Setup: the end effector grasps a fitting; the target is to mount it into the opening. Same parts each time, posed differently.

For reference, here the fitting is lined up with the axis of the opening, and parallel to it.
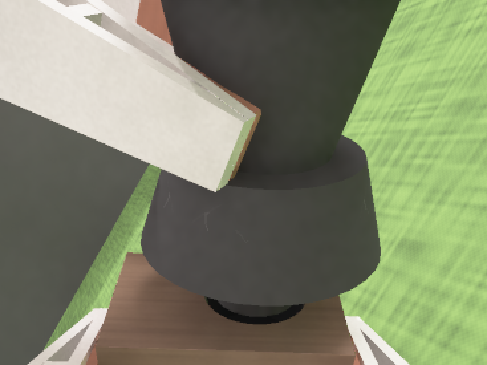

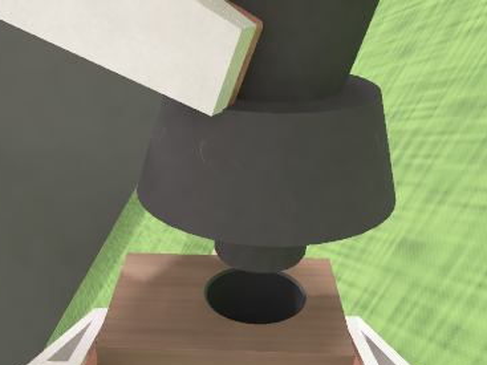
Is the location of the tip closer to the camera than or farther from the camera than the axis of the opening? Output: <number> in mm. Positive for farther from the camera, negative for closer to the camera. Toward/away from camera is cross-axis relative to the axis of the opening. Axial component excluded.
-0.6
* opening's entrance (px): (254, 292)
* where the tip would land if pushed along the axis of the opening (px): (256, 294)

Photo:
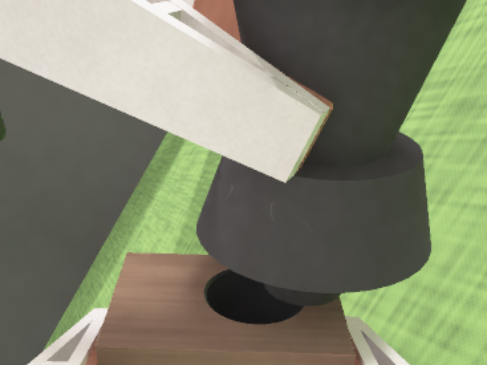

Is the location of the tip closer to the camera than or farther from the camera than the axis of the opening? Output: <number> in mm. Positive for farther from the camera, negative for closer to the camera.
5.4
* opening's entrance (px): (254, 292)
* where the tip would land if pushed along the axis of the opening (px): (302, 283)

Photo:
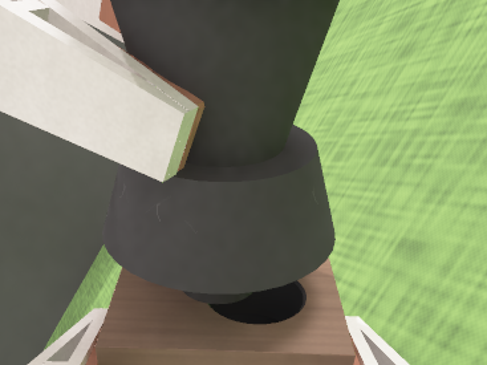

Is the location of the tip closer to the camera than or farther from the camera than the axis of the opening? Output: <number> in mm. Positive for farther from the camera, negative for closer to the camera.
3.6
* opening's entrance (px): (254, 292)
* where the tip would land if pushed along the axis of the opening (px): (217, 281)

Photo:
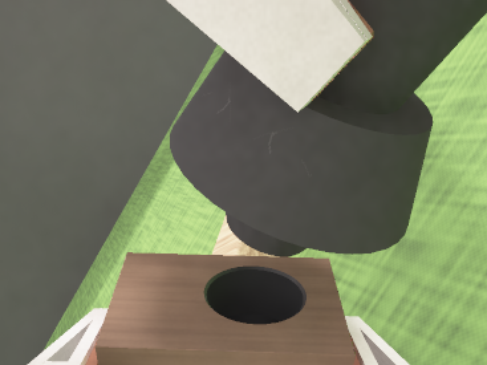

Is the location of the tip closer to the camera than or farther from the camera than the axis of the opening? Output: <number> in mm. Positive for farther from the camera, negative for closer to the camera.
4.0
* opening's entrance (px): (254, 292)
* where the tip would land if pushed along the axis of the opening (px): (262, 283)

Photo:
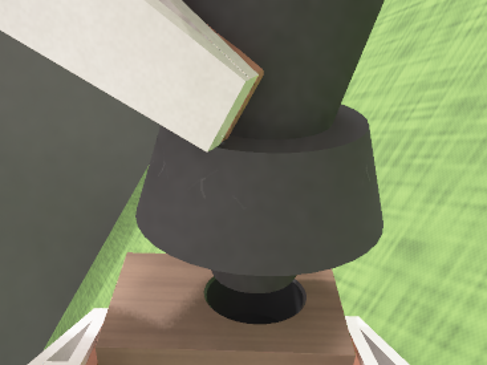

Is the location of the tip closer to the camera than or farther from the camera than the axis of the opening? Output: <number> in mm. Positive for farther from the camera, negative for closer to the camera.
0.5
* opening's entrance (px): (254, 292)
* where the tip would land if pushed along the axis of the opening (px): (252, 291)

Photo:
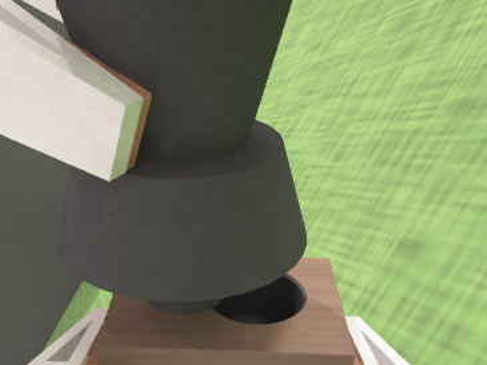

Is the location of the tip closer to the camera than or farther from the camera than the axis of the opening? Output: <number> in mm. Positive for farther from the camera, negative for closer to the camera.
-3.5
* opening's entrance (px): (254, 292)
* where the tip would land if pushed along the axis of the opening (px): (185, 300)
